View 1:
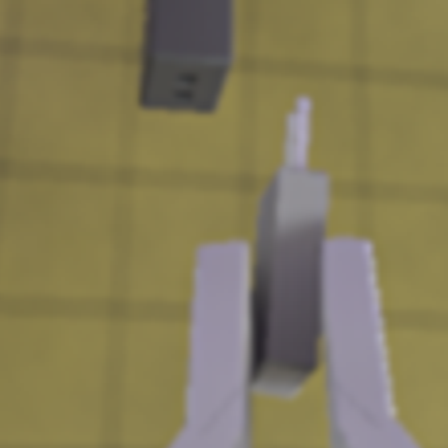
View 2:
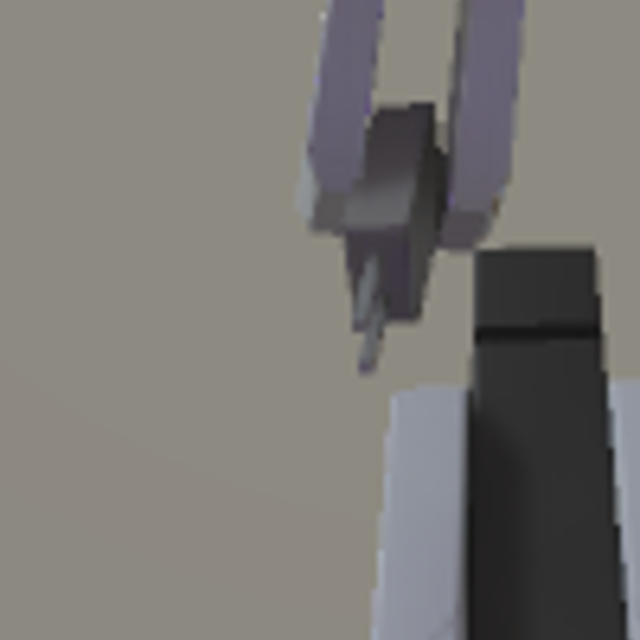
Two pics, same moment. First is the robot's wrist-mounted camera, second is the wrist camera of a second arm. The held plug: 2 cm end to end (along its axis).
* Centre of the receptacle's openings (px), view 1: [183, 88]
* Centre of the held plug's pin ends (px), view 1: [298, 108]
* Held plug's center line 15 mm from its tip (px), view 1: [284, 308]
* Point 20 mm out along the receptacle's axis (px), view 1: [172, 373]
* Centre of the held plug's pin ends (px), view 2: [362, 347]
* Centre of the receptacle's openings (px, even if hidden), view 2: [537, 318]
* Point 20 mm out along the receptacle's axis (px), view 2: [531, 125]
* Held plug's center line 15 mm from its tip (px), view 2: [401, 190]
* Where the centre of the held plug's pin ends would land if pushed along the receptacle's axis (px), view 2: [362, 350]
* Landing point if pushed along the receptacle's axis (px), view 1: [298, 106]
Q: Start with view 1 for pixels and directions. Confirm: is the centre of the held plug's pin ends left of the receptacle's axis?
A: No
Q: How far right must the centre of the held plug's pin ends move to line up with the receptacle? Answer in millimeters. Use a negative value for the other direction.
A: -8.6
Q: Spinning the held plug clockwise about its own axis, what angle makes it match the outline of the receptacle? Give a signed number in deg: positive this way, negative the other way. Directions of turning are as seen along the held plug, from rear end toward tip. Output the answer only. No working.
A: -5
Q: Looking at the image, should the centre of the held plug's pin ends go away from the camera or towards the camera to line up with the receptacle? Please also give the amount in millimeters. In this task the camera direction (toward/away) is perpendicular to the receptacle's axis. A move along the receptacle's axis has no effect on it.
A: Towards, 2.9 mm
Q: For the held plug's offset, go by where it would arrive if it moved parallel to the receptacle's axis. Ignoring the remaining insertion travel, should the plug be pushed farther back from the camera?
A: No.
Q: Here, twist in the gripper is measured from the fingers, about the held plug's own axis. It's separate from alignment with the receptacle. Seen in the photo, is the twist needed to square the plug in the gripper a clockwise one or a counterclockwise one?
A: It's a counterclockwise twist.
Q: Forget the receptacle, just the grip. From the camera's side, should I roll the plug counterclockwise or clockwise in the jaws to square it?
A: counterclockwise
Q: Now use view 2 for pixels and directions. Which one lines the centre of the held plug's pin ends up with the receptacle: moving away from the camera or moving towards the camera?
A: Towards
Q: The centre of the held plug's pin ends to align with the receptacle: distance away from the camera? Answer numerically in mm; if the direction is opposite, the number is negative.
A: -2.2
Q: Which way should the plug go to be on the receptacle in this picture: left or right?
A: right
